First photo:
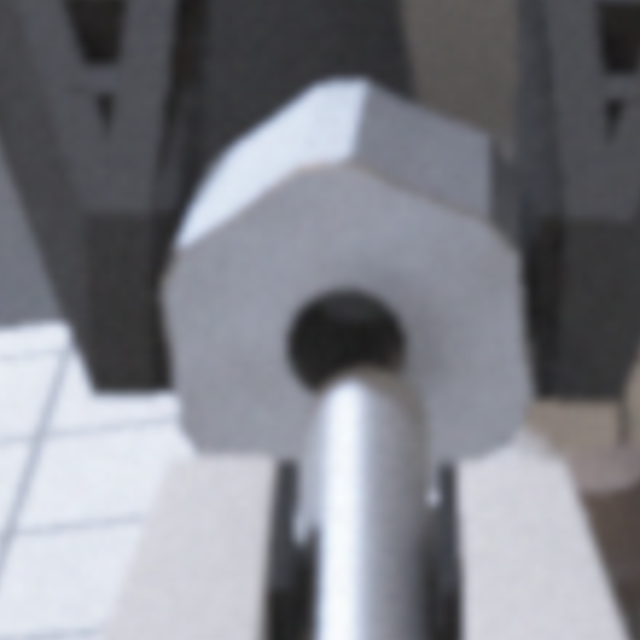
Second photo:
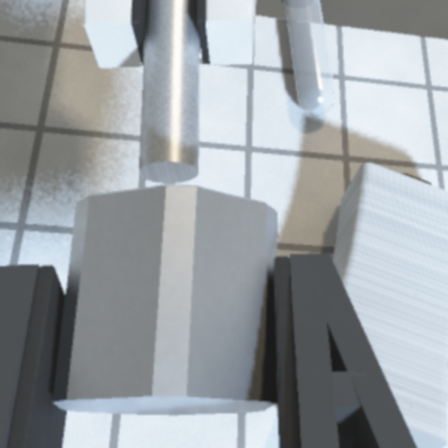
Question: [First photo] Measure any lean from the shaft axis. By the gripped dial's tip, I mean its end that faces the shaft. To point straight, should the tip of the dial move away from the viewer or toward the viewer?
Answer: away
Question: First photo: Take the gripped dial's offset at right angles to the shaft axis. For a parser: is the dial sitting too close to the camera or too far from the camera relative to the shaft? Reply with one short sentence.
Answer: It is too close to the camera.
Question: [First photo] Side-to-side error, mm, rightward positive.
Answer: -1.3 mm
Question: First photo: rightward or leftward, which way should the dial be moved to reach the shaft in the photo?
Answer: rightward
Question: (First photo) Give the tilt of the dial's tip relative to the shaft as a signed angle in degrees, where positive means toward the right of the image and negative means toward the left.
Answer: -2°
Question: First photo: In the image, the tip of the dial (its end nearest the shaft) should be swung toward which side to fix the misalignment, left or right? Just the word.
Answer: right
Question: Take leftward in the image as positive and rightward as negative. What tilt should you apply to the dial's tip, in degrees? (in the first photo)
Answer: -2°
